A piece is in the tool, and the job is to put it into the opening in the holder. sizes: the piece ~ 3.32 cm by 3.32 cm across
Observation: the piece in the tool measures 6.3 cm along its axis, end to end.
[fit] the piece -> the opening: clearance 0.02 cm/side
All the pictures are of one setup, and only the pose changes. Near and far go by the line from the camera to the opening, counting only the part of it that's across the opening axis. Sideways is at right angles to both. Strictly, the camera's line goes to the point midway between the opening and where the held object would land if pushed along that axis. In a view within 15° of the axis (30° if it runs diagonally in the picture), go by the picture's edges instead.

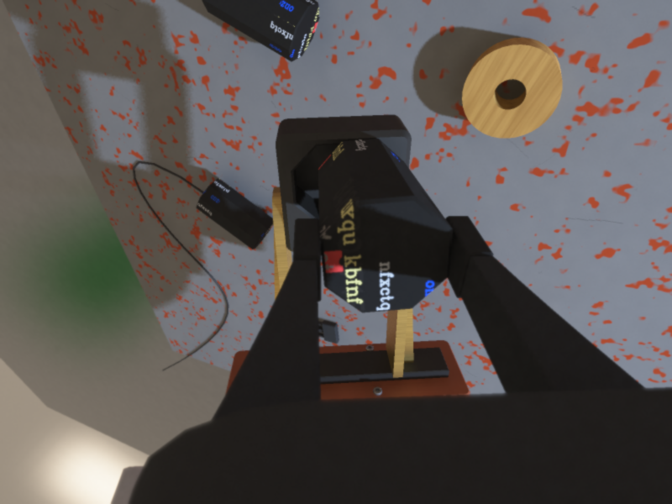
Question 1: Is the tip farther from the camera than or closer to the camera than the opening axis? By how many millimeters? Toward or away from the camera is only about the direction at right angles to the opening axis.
closer, 0.7 mm
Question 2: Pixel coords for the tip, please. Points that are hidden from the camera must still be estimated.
(361, 181)
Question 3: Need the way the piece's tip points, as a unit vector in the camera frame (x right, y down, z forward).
[-0.03, -0.47, 0.88]

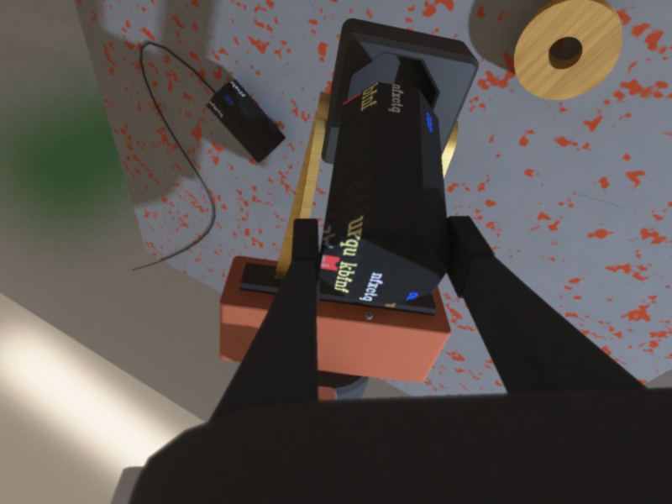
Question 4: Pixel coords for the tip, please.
(386, 126)
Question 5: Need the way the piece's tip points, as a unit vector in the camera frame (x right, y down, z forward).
[0.11, -0.80, 0.59]

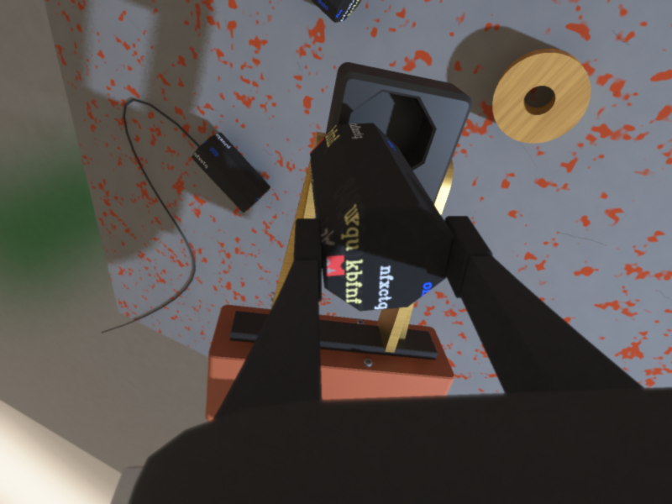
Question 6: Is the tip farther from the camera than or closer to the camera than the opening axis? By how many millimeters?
farther, 1.1 mm
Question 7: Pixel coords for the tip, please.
(353, 166)
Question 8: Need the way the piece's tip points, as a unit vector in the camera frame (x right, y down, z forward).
[-0.09, -0.57, 0.81]

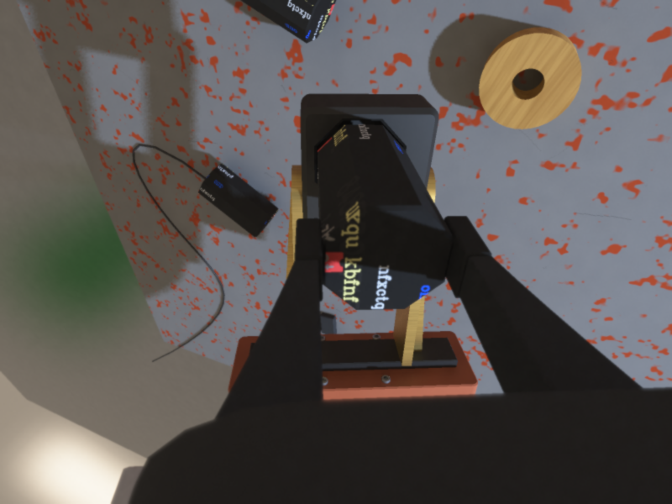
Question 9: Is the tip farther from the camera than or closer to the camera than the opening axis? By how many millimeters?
0.0 mm
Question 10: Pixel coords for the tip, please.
(360, 167)
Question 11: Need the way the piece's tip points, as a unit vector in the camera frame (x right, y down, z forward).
[-0.05, -0.57, 0.82]

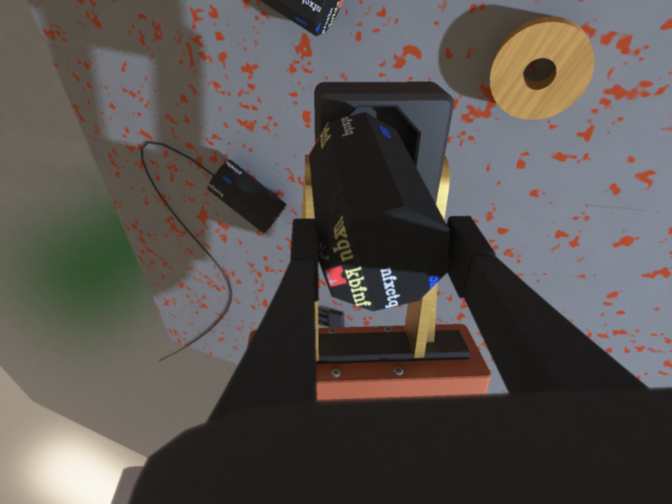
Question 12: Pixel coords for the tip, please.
(355, 157)
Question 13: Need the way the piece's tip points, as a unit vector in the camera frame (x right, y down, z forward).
[-0.08, -0.63, 0.77]

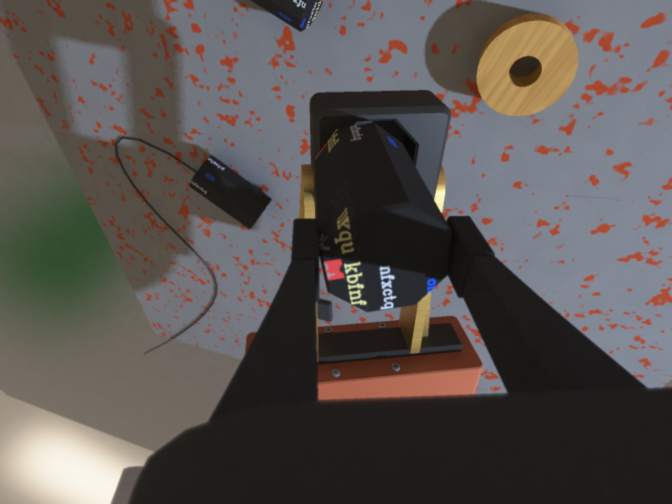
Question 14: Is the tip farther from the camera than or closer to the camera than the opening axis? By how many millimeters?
closer, 2.2 mm
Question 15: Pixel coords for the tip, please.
(360, 167)
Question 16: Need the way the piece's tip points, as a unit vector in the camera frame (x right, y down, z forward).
[-0.05, -0.57, 0.82]

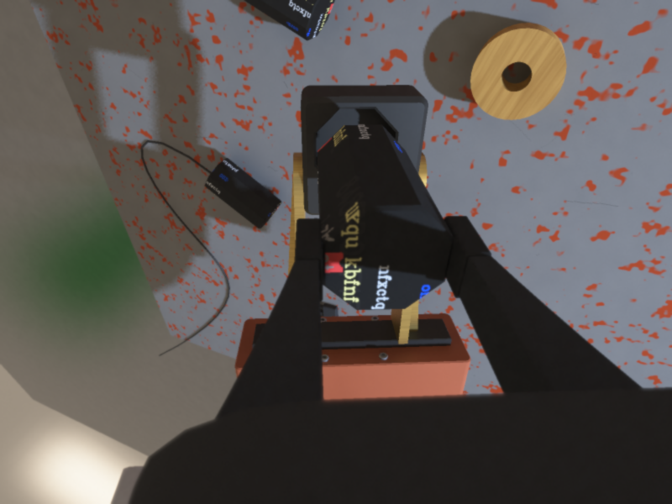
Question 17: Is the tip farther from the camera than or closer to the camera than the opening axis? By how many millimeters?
0.0 mm
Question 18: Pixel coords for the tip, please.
(360, 167)
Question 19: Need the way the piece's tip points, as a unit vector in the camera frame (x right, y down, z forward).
[-0.05, -0.57, 0.82]

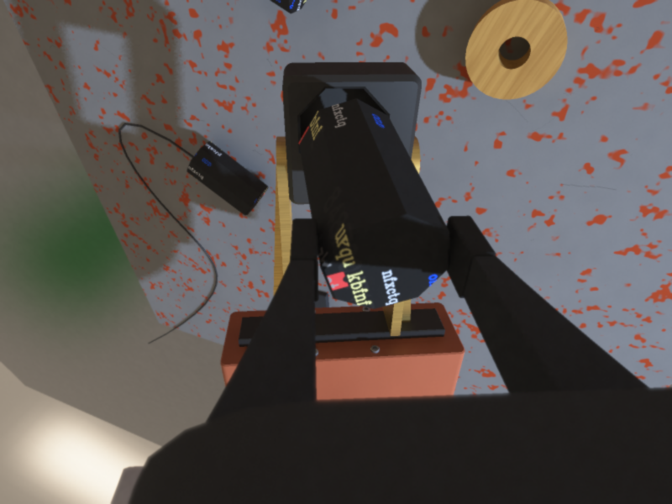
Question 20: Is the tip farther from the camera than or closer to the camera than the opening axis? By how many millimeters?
0.0 mm
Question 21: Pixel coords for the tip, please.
(346, 144)
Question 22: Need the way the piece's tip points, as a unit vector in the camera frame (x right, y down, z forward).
[-0.15, -0.70, 0.70]
